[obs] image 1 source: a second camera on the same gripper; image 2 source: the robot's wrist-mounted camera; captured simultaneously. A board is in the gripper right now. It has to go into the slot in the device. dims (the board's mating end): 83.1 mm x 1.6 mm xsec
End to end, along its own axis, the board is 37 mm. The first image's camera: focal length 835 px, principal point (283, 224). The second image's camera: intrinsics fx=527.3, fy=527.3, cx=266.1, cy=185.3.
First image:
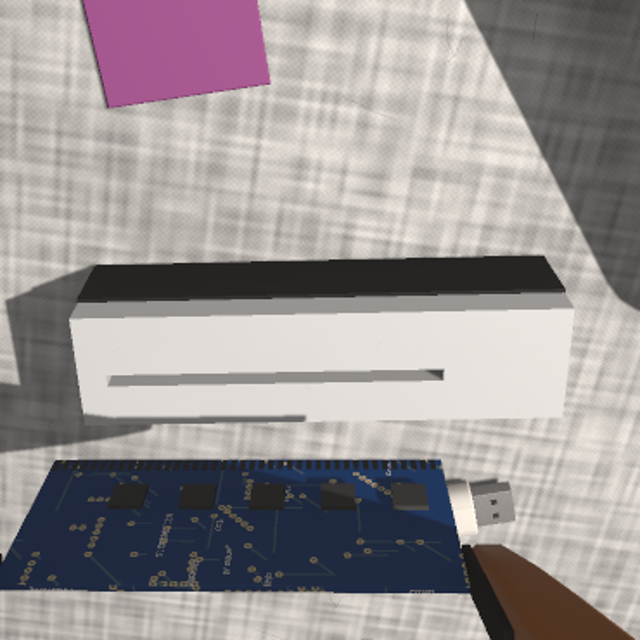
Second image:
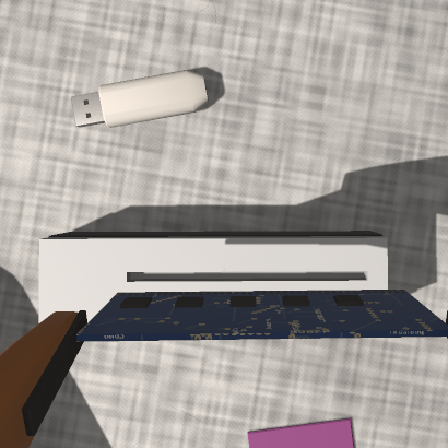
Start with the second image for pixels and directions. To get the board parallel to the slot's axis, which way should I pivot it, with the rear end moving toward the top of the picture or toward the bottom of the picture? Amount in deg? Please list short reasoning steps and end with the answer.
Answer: Leading end at (262, 293)
30 mm back along its center line: (266, 325)
If it were straight, that would be at (263, 317)
The difference has a component of 8.4 px toward the bottom of the picture
At about 4.3 px/mm, that's 8.4 / 4.3 = 2.0 mm
Its rear end leans asin(2.0 / 30) = 4° that way, so its leading end points toward the top of the picture
=> 4° up
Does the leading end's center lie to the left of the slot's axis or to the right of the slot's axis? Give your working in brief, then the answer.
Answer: Leading end at (262, 293), slot at (247, 276)
Gap along the axis ≈ 32.7 mm
Pushed straight in, it lands at (261, 276)
Its miss has a component of 14.4 px to the right
Scale that way ≈ 2.84 px/mm
Offset = 14.4 / 2.84 = 5.1 mm
=> right
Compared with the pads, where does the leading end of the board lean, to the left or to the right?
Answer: left
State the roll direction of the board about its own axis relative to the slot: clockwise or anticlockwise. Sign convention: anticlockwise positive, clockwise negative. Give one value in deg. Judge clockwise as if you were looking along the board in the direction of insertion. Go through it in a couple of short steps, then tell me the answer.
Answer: Across its leading end, its midline runs from (124, 294) to (397, 291)
Matched to the slot, that would run from (124, 294) to (397, 291)
So it's rolled about 0°
=> 0
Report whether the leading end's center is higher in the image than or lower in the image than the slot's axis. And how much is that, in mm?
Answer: 0.1 mm higher
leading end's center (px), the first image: (246, 462)
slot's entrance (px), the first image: (274, 377)
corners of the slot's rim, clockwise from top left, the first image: (107, 375), (442, 369), (442, 380), (108, 386)
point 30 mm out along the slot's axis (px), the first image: (270, 453)
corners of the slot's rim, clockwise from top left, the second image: (127, 272), (366, 271), (366, 280), (127, 281)
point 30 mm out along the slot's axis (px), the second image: (245, 291)
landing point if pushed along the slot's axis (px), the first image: (254, 378)
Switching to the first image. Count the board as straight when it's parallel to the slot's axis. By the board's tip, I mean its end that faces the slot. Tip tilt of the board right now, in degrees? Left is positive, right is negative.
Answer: -2°
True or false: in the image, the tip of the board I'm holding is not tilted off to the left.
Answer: True
